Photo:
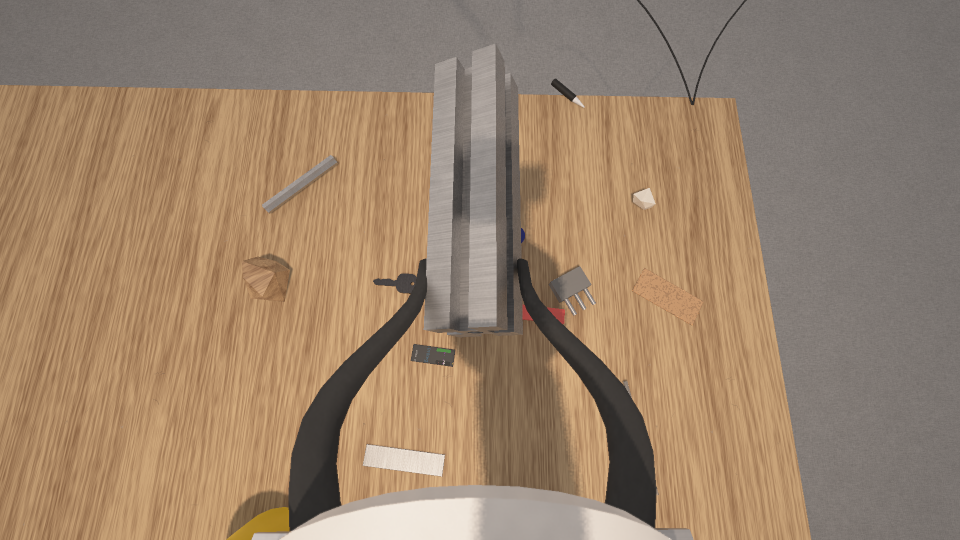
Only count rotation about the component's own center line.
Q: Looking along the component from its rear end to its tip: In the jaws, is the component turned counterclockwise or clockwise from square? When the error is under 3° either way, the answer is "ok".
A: Counterclockwise
